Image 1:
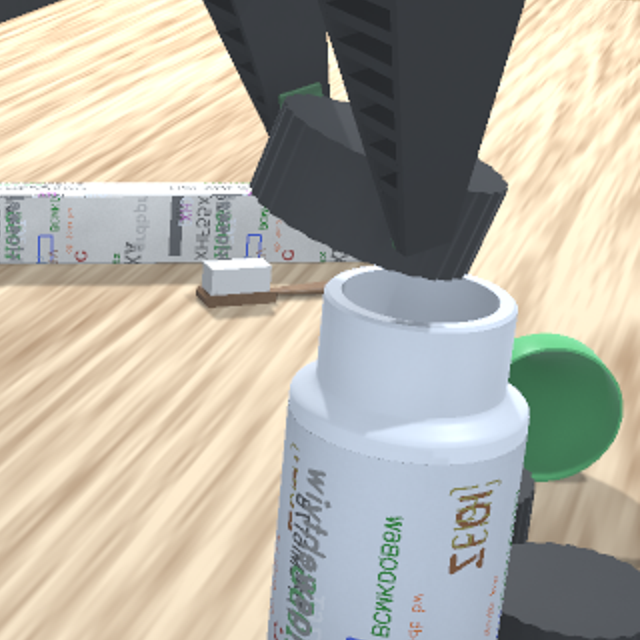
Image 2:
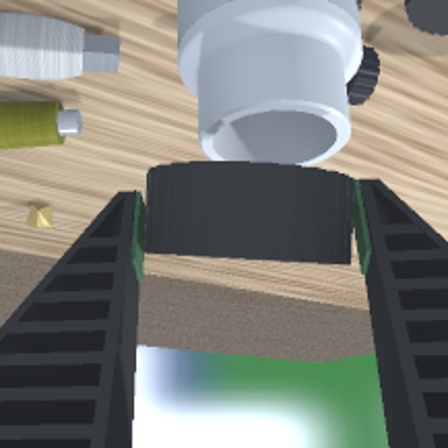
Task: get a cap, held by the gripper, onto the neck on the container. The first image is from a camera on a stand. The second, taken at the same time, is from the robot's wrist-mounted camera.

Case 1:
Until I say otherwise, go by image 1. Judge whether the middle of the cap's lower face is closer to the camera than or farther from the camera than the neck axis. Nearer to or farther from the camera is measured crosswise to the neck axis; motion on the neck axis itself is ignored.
closer

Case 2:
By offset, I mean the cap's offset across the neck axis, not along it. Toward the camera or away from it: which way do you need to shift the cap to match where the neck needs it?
Away
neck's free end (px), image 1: x=420, y=294
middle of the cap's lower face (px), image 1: x=358, y=226
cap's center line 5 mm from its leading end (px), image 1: x=369, y=200
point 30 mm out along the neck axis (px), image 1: x=439, y=133
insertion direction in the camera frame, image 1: [-0.02, 0.93, 0.37]
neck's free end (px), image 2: x=274, y=141
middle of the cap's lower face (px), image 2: x=249, y=177
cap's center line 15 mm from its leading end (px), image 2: x=245, y=254
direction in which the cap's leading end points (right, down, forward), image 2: [0.06, -1.00, 0.07]
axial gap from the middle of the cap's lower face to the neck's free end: 0.0159 m
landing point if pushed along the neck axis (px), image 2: x=245, y=106
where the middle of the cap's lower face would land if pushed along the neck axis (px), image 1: x=349, y=312
